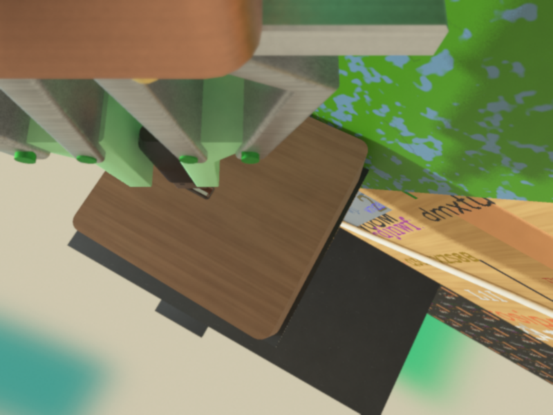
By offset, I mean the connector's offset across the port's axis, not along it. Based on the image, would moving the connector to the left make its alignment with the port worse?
No
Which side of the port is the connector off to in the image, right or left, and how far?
Right, 2 mm
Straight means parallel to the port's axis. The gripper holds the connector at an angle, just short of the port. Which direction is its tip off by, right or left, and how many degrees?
Left, 6 degrees
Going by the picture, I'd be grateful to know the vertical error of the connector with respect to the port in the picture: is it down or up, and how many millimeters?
Down, 3 mm
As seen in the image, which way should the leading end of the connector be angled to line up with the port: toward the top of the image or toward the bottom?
bottom
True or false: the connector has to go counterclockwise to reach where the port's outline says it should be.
False.
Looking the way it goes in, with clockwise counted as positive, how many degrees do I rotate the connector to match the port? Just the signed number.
+29
